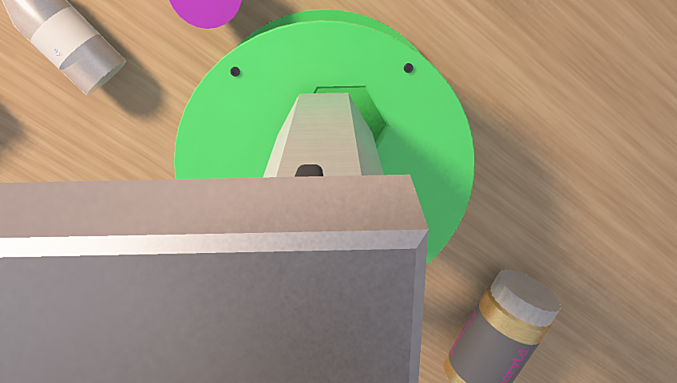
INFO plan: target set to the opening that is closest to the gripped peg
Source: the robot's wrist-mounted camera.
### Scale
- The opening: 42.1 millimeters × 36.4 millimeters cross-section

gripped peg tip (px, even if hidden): x=325, y=133
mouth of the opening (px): x=342, y=127
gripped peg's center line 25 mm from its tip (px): x=324, y=150
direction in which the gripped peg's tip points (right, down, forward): [-0.01, -0.38, 0.93]
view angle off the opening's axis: 17°
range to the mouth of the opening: 23.9 cm
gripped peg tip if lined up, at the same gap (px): x=342, y=133
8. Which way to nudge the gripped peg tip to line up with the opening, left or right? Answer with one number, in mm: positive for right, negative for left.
+8
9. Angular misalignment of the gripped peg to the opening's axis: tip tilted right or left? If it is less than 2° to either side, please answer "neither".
neither
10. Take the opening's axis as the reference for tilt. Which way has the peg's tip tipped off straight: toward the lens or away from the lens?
Away from the lens, by 2°.
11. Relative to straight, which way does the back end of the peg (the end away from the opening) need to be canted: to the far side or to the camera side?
Far side
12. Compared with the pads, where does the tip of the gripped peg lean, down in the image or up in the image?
down
